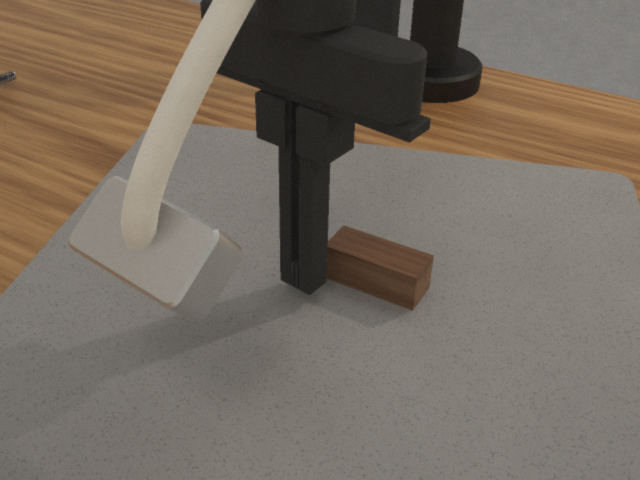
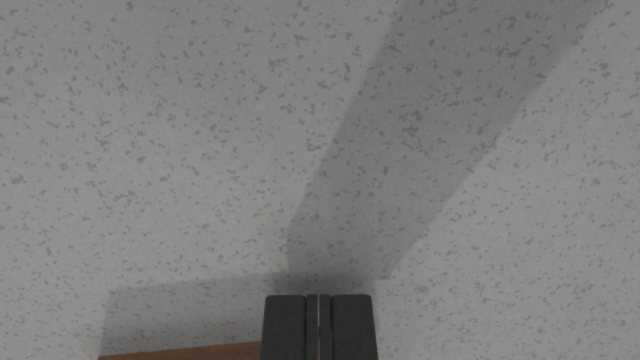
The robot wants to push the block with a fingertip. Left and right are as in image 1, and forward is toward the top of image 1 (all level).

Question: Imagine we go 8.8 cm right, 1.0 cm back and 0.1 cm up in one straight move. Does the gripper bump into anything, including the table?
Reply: Yes.
